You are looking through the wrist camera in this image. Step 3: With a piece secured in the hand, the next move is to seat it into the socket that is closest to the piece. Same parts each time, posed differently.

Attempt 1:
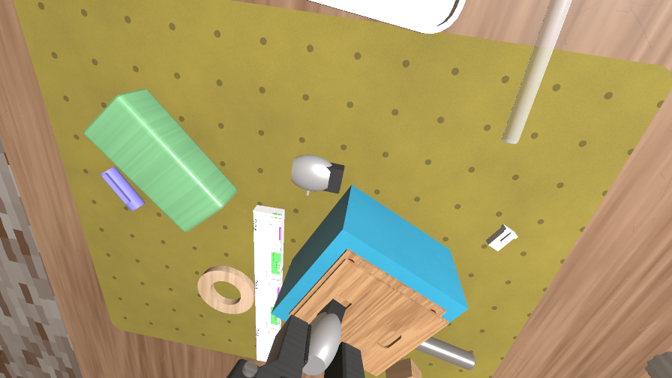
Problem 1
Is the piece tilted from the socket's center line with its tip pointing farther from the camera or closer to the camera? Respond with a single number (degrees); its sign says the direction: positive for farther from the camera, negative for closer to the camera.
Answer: -2
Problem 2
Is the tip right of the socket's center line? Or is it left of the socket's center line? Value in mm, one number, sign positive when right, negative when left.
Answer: -1
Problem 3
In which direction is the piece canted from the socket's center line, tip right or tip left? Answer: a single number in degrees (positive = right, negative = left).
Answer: 8
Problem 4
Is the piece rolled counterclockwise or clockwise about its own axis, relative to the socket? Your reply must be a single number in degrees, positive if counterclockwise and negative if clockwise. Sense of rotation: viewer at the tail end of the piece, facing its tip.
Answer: 1
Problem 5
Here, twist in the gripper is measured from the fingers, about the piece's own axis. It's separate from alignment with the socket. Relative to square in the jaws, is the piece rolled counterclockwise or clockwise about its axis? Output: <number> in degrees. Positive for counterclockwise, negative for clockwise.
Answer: 0
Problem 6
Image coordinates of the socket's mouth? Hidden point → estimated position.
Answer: x=335, y=308
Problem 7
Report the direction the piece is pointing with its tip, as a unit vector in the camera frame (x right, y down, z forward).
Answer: [0.28, -0.45, 0.85]

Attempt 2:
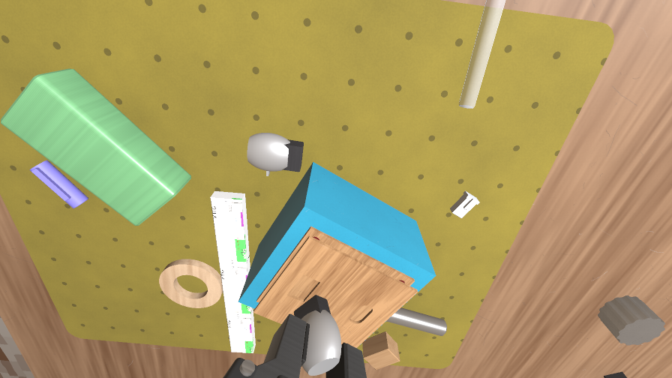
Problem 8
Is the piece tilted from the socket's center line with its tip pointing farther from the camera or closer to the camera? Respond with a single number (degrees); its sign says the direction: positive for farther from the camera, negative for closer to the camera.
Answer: -7
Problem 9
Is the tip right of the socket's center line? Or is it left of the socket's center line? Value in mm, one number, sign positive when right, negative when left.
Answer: 4
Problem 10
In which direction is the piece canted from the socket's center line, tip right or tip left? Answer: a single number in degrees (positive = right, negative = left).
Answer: -17
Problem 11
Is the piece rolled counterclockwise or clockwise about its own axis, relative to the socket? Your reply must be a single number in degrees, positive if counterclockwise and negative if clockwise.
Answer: -16
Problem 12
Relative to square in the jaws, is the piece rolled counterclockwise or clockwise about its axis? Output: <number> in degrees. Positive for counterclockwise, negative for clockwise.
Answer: -16
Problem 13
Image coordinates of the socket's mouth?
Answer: x=303, y=288
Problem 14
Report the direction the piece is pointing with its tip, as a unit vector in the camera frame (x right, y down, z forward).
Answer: [-0.26, -0.60, 0.76]
